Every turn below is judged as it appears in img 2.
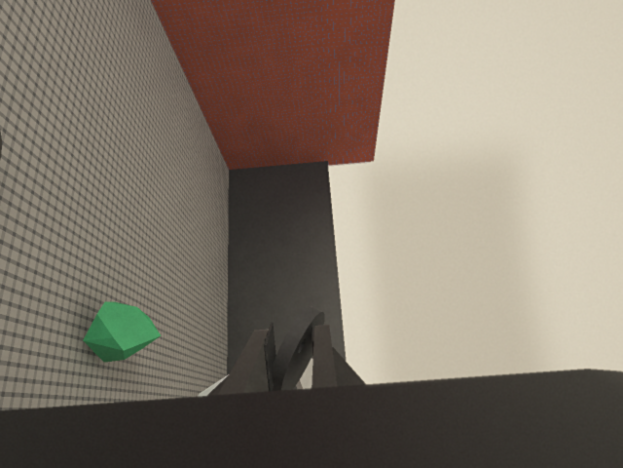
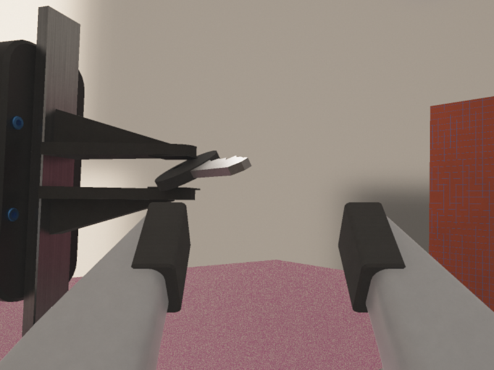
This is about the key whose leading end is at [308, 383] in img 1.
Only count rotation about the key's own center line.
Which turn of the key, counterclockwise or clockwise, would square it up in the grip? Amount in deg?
clockwise, 31°
